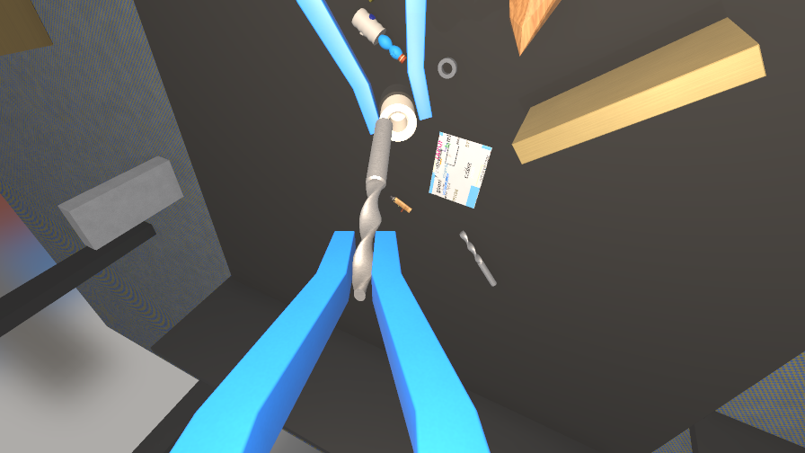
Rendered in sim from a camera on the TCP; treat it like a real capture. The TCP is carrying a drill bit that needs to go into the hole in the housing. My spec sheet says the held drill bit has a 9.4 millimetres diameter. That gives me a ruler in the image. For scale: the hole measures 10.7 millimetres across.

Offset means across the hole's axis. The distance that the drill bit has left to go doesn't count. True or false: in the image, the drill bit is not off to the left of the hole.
False

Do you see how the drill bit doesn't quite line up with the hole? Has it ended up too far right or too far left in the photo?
It's ended up too far left.

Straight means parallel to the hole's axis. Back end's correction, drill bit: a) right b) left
a

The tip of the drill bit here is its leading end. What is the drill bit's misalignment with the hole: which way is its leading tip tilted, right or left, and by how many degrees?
Right, 4 degrees

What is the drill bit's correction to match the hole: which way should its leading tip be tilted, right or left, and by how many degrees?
Left, 4 degrees

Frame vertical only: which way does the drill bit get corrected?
Toward the bottom

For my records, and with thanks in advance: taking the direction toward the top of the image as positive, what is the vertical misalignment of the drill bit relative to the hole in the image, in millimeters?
+0.9 mm

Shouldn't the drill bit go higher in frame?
No

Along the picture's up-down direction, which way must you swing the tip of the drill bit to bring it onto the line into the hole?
Downward

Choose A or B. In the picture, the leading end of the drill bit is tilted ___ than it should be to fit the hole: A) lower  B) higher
B

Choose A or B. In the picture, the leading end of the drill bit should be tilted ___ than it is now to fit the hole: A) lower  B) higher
A
